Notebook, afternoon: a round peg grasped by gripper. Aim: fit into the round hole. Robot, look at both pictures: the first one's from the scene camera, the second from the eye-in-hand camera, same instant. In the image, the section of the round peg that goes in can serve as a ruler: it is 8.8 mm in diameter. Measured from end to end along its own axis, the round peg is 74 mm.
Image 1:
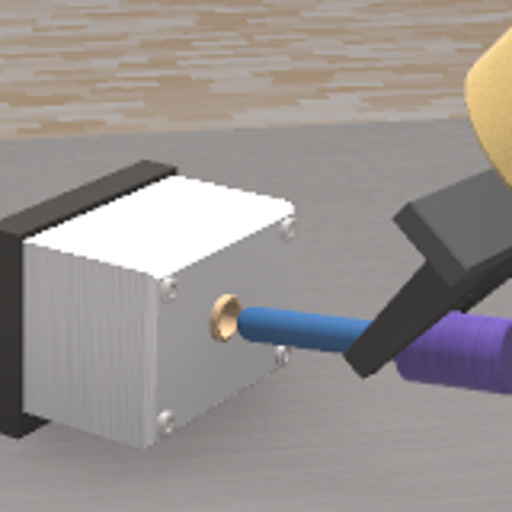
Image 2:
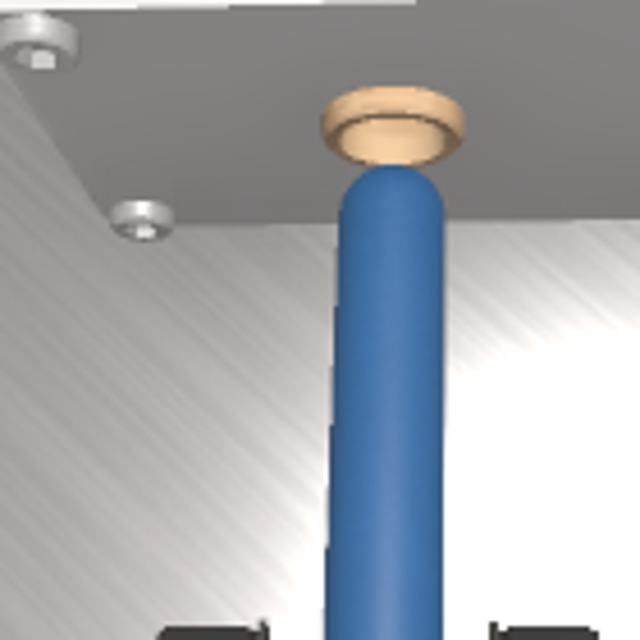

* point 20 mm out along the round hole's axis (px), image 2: [392, 374]
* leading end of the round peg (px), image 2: [393, 173]
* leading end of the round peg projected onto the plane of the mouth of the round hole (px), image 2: [393, 142]
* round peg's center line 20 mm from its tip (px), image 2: [388, 398]

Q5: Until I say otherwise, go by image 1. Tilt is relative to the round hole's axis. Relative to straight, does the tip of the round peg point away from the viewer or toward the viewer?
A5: away

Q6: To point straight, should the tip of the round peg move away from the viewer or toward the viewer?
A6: toward
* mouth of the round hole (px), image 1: [229, 319]
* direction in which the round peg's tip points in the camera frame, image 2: [0.02, -0.91, 0.41]
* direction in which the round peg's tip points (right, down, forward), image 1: [-0.78, -0.06, 0.62]
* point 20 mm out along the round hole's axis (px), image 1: [299, 338]
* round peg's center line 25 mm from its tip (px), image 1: [327, 333]
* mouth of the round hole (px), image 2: [393, 142]
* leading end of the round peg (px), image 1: [239, 322]
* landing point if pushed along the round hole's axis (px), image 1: [229, 319]
